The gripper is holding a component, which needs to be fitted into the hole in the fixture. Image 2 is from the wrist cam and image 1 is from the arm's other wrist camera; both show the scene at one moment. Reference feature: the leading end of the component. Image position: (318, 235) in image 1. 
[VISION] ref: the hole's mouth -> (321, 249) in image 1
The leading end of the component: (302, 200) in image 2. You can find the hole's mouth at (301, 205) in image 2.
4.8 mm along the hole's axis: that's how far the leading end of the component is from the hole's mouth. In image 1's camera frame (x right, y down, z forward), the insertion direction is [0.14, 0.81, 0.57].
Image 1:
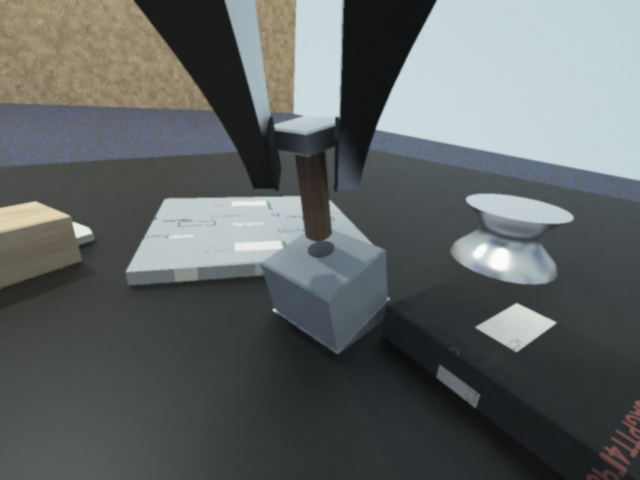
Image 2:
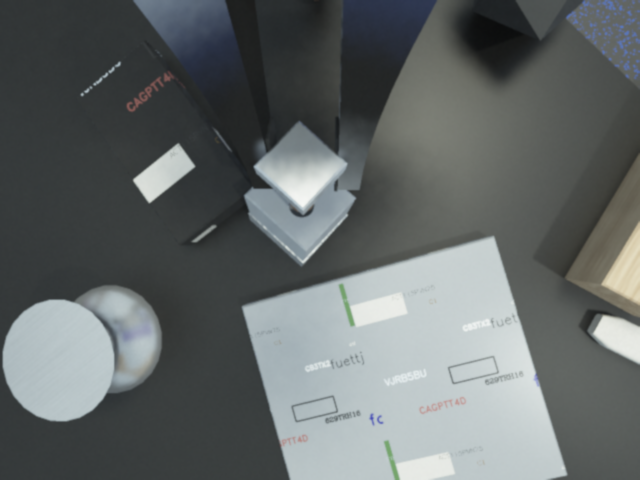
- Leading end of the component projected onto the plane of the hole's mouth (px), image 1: (321, 248)
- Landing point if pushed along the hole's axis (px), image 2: (301, 205)
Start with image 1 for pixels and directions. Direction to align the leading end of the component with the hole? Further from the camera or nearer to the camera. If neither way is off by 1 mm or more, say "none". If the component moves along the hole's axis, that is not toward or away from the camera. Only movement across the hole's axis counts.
none
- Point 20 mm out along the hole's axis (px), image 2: (304, 181)
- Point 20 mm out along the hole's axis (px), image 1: (310, 188)
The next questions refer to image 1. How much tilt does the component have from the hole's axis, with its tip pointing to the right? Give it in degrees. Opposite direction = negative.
-3.6
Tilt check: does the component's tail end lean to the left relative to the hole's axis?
No
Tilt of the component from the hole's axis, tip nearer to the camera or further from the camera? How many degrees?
Nearer, 4.5 degrees
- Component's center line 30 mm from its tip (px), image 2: (301, 166)
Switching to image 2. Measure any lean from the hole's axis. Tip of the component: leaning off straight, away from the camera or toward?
Away
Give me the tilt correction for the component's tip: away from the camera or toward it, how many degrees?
Toward the camera, 5.3°
